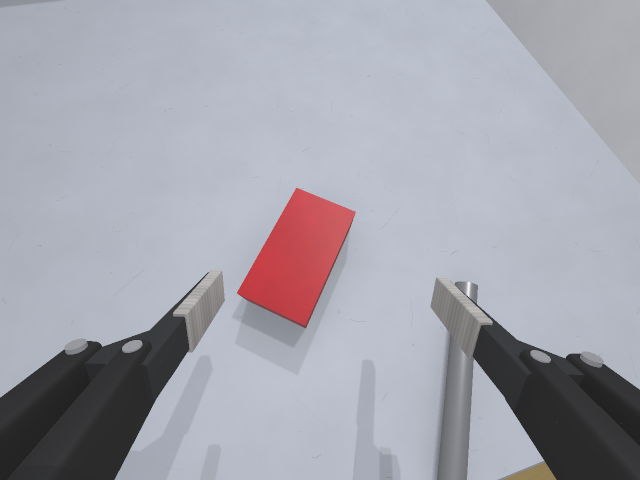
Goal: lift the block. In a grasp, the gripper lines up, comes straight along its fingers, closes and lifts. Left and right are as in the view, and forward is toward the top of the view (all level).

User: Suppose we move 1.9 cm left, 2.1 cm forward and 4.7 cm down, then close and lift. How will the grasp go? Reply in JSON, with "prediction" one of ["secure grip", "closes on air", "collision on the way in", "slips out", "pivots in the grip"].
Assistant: {"prediction": "closes on air"}

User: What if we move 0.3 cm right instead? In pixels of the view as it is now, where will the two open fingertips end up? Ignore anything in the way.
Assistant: (229, 285) and (438, 292)

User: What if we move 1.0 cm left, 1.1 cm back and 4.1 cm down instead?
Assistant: (225, 317) and (390, 321)

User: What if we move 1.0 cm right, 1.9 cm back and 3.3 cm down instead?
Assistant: (254, 331) and (430, 336)

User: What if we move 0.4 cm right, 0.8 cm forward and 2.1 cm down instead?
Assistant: (244, 279) and (421, 284)

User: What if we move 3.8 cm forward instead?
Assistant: (233, 215) and (421, 222)

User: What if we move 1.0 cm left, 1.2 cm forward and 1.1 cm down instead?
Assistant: (213, 267) and (401, 273)

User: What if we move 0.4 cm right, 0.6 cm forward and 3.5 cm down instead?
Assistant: (249, 287) and (413, 292)
